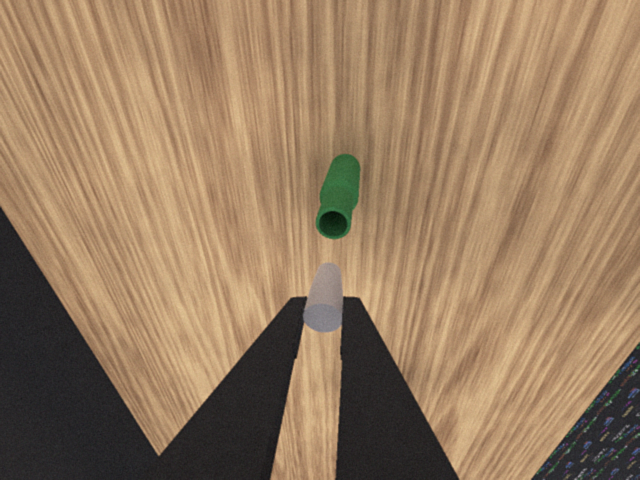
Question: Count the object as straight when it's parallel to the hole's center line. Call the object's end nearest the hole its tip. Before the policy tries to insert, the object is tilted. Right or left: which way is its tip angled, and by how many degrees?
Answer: Left, 2 degrees
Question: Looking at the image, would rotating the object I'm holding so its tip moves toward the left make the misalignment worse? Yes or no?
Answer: Yes
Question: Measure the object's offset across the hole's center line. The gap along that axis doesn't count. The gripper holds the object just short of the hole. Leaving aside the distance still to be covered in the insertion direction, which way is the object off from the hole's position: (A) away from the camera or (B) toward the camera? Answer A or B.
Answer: A
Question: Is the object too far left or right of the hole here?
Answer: right
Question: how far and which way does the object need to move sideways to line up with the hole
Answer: 3 mm left
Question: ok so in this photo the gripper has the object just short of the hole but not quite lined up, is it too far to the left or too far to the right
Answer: too far to the right
